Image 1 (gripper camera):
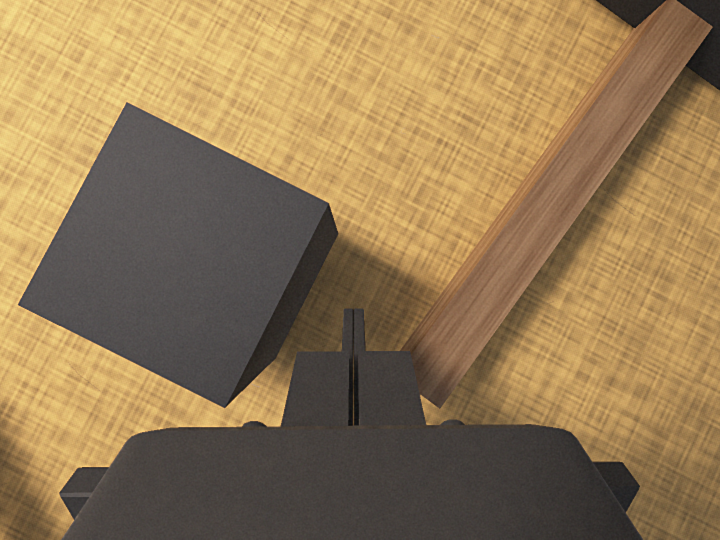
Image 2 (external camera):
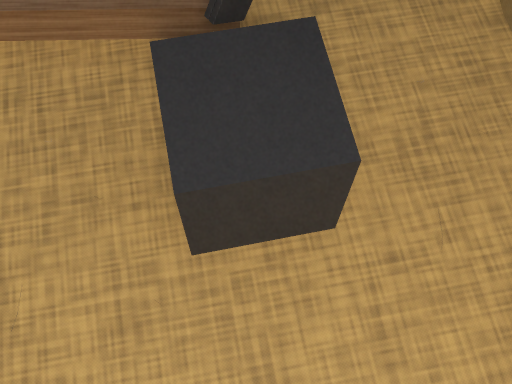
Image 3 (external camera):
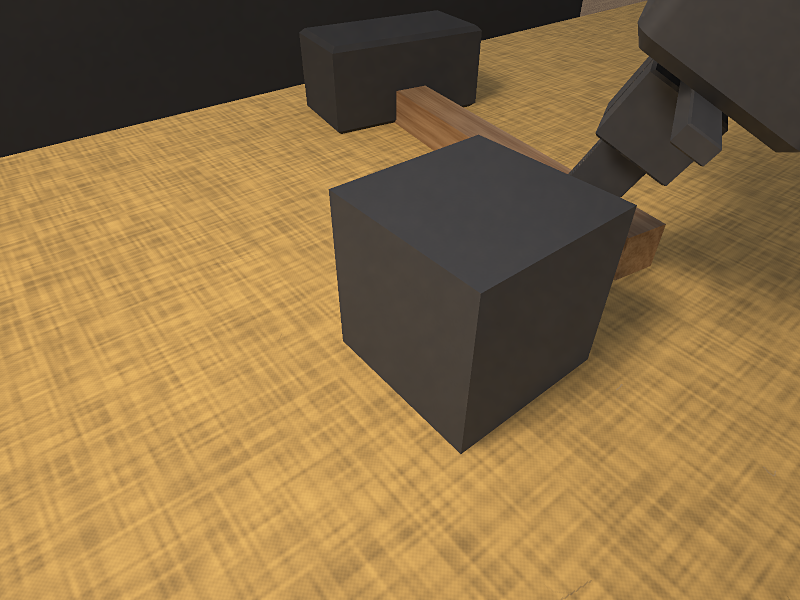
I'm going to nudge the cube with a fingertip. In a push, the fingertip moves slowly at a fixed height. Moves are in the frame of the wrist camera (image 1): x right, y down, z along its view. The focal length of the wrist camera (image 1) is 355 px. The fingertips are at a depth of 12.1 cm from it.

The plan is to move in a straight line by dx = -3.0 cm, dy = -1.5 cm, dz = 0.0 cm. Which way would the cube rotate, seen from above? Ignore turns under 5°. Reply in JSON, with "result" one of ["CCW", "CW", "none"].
{"result": "none"}

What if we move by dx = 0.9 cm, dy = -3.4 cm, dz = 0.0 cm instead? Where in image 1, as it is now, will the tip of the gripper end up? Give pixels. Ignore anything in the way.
(380, 233)
